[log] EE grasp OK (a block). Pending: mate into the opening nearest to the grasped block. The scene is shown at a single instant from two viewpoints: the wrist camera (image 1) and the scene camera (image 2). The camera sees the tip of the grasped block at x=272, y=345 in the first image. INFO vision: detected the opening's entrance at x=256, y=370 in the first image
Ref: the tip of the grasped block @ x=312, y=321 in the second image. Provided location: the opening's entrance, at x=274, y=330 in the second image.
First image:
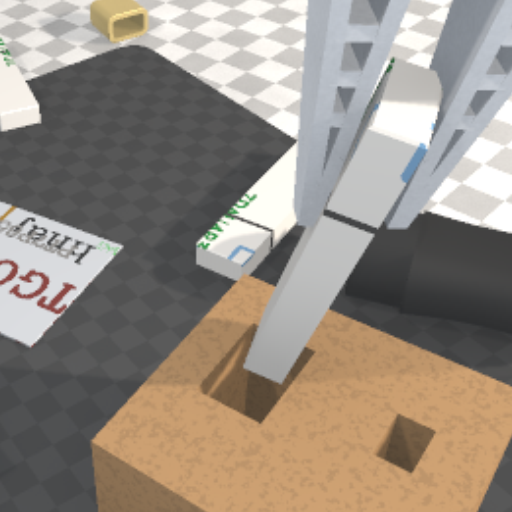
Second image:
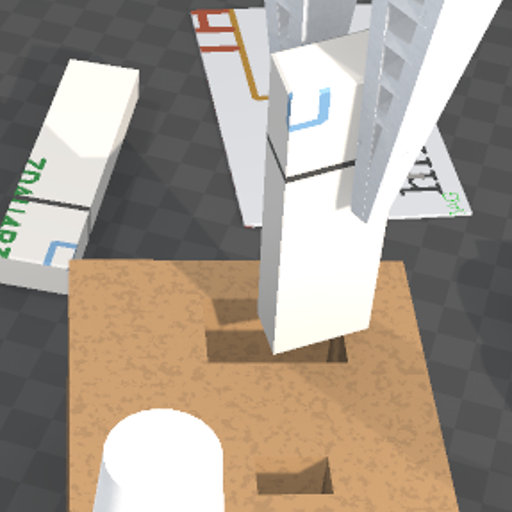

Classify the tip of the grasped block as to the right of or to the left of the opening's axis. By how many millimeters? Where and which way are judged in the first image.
right, 2.7 mm
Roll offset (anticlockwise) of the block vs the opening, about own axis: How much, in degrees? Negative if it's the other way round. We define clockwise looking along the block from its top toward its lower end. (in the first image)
+14
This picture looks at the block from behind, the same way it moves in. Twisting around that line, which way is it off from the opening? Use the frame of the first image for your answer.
Counterclockwise.
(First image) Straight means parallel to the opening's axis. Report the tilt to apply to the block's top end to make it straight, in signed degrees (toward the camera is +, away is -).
-11°
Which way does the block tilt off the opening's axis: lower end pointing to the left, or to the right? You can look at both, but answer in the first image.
left
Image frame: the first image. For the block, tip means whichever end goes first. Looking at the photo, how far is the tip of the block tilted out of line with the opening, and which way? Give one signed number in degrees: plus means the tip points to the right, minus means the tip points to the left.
-12°
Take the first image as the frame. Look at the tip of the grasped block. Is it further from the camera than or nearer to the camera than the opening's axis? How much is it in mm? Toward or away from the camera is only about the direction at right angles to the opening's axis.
further, 6.0 mm
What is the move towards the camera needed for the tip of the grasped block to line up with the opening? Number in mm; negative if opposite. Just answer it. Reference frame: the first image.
+6.0
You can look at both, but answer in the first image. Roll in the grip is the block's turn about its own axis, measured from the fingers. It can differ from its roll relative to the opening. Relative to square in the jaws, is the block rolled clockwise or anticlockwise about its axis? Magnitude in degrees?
clockwise, 24 deg
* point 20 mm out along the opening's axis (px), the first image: x=263, y=304
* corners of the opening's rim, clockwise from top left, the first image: x=253, y=322, x=315, y=351, x=260, y=424, x=195, y=389
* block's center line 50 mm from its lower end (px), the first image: x=353, y=200
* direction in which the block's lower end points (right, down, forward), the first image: [-0.06, 0.57, 0.82]
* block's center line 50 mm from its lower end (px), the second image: x=330, y=157
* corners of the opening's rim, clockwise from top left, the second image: x=202, y=299, x=337, y=299, x=348, y=362, x=207, y=362
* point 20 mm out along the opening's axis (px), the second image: x=285, y=246
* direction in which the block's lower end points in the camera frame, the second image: [0.02, 0.53, 0.85]
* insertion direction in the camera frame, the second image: [-0.06, 0.73, 0.68]
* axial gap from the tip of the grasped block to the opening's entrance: 2.2 mm
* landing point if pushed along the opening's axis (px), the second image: x=311, y=330
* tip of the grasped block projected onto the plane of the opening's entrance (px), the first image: x=271, y=352
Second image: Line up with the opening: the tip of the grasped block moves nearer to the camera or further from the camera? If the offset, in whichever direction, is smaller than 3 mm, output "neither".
neither
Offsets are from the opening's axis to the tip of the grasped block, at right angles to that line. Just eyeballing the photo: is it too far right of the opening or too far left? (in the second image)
It's too far right.
